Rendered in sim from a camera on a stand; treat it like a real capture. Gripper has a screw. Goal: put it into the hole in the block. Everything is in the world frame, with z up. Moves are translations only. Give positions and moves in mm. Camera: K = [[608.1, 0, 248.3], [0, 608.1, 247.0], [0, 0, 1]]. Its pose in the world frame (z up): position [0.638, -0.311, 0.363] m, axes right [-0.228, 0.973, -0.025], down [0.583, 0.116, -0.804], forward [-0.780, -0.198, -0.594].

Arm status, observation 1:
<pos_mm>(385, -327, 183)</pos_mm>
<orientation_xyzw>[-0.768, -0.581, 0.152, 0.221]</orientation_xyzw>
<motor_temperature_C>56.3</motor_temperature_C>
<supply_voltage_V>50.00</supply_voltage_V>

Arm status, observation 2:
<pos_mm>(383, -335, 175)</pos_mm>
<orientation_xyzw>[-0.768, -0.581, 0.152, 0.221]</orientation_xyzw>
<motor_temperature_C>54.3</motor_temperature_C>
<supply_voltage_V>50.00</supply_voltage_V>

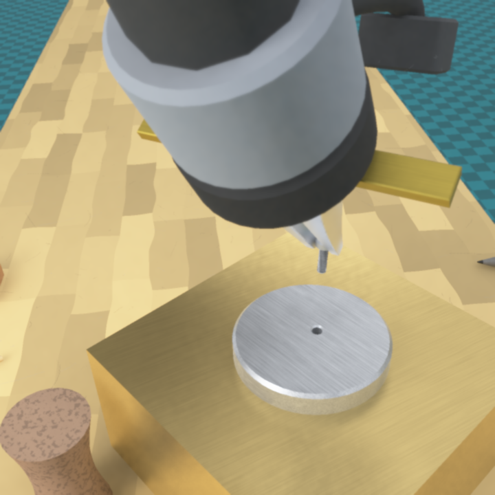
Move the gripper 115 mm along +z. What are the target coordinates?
(383, -335, 290)
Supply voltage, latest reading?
50.00 V
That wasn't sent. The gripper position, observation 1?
(385, -327, 183)
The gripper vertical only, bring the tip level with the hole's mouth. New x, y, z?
(383, -335, 126)
